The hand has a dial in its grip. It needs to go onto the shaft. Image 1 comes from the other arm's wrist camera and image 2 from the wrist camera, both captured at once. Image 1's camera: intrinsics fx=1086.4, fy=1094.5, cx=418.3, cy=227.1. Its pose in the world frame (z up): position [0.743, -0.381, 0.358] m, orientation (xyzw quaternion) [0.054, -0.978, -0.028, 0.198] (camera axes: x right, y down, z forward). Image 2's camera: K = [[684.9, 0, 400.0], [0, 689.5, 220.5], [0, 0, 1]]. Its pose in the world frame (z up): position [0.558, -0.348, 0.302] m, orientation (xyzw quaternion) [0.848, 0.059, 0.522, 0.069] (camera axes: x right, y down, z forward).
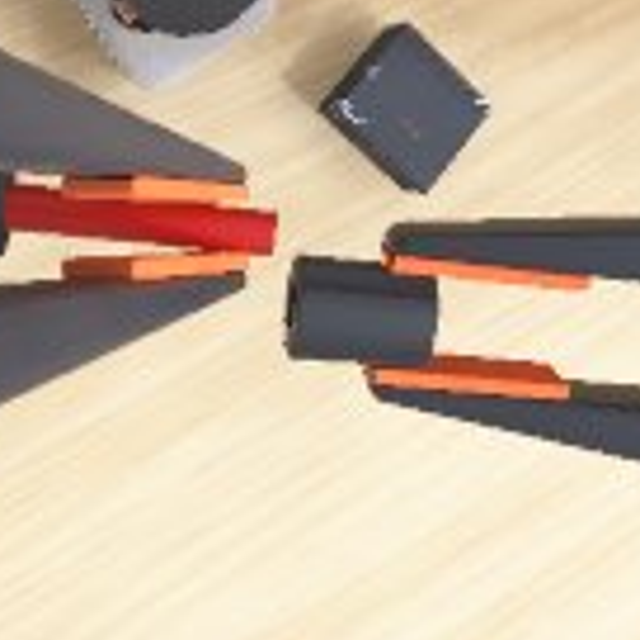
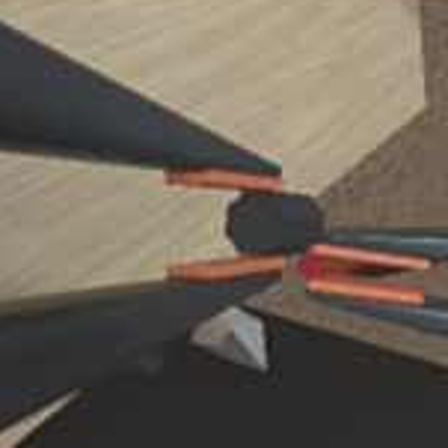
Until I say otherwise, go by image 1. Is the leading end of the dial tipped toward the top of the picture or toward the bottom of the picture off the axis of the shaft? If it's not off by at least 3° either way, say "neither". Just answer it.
neither
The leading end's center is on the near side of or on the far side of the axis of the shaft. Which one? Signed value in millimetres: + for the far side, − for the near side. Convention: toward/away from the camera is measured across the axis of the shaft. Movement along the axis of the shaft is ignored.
3.7
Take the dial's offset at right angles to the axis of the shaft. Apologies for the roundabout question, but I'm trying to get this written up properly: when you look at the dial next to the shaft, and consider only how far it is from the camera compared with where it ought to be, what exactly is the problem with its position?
It's too far from the camera
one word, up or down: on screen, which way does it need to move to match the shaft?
up
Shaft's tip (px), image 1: (273, 234)
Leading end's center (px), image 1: (291, 305)
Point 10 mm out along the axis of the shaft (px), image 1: (342, 241)
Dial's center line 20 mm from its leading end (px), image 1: (422, 316)
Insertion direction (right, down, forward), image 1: [-0.97, -0.11, -0.24]
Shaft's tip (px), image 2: (307, 265)
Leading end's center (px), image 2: (297, 223)
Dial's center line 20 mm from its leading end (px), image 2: (255, 223)
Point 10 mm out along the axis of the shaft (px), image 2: (289, 268)
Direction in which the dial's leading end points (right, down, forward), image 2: [0.32, 0.00, 0.95]
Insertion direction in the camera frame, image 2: [0.30, 0.00, 0.95]
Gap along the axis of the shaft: 4.1 mm
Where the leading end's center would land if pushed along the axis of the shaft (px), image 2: (304, 223)
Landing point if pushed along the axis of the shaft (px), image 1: (263, 303)
